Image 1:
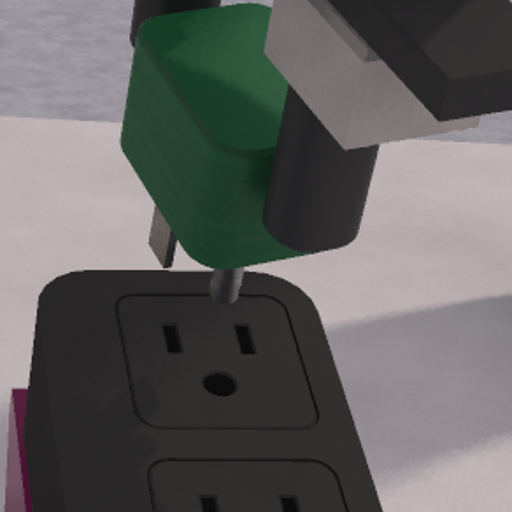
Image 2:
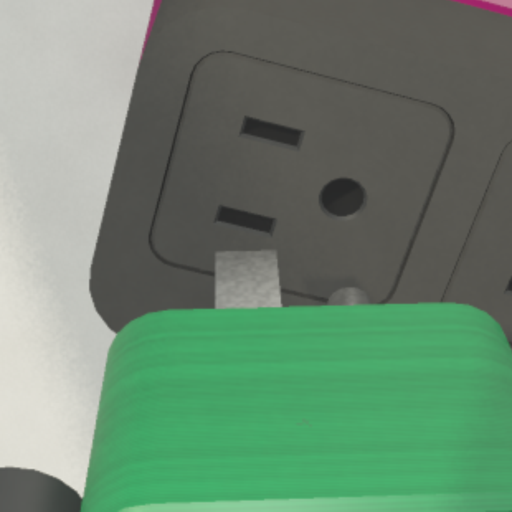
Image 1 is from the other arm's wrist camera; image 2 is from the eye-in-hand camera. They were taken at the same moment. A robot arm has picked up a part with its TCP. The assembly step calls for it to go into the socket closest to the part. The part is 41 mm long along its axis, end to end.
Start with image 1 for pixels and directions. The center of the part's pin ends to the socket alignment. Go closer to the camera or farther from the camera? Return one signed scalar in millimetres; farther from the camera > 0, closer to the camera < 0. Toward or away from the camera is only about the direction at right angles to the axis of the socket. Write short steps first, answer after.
Image 1: leading end at (207, 271), socket at (213, 358)
Image 2: leading end at (294, 304), socket at (298, 188)
Let g be the gap along the axis, d the offset away from image 1's camera, and s the offset to the right in image 1
s ≈ -3.6 mm
In image 1 it looks 13.8 mm out along the axis: 0.74 g + 0.67 d + 0.01 s = 13.8
In image 2 it looks 12.5 mm out along the axis: 0.46 g - 0.52 d - 0.72 s = 12.5
Solving: g = 20.0 mm, d = -1.4 mm
So: 1.4

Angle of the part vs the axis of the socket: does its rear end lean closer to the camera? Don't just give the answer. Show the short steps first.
If it were straight, the part would be seen about 50° from end-on
It's seen about 48° from end-on
Its rear end leans 50 - 48 = 2° closer to the camera, so its leading end points farther from the camera
So: Yes

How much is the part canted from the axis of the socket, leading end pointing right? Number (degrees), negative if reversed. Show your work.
Leading end at (207, 271)
30 mm back along its center line: (237, 129)
If it were straight, that would be at (234, 123)
The difference has a component of 3.5 px right
At about 6.61 px/mm, that's 3.5 / 6.61 = 0.5 mm
Its rear end leans asin(0.5 / 30) = 1° that way, so its leading end points left
So: -1

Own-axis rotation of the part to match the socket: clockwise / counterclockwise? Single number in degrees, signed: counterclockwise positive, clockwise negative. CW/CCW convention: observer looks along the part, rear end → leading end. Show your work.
Across its leading end, its midline runs from (168, 278) to (247, 263)
Matched to the socket, that would run from (164, 270) to (250, 271)
So it's rolled about 15° counterclockwise
So: -15
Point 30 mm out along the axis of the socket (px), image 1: (240, 222)
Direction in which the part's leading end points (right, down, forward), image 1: [-0.05, 0.79, 0.62]
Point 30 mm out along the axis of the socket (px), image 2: (305, 332)
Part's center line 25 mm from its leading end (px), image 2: (313, 475)
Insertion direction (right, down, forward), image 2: [0.00, -0.40, 0.92]
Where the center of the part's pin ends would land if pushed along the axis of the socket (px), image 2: (290, 214)
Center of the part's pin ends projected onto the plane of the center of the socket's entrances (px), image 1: (191, 359)
